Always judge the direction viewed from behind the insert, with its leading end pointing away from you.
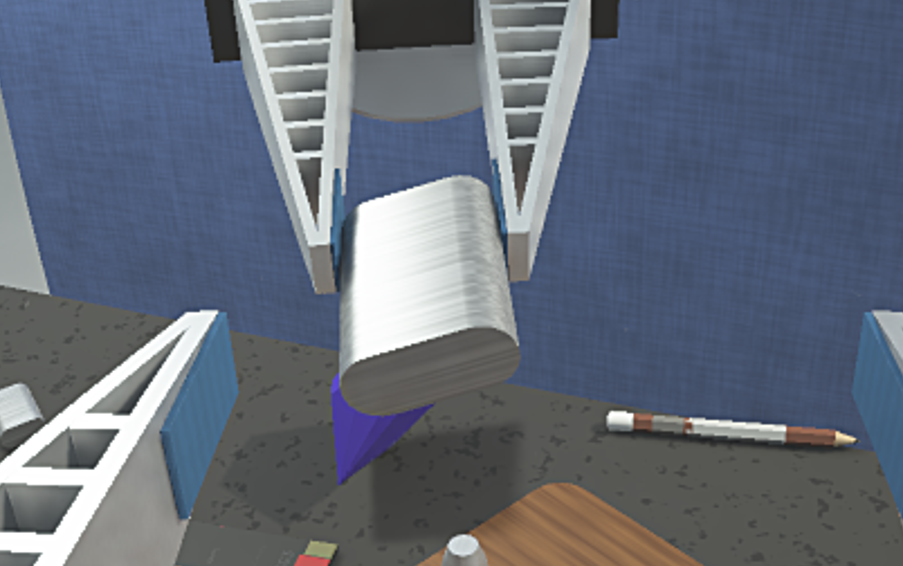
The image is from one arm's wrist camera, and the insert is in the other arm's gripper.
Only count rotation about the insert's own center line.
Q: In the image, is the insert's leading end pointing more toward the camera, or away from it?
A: toward
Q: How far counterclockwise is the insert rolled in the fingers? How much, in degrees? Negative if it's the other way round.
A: -15
